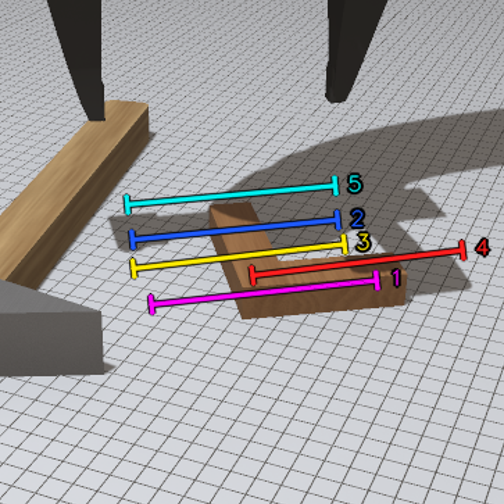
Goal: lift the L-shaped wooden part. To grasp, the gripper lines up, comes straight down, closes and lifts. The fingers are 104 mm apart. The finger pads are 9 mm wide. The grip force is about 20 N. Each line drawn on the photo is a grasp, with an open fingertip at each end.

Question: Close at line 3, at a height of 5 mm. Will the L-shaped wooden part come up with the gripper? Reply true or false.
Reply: true
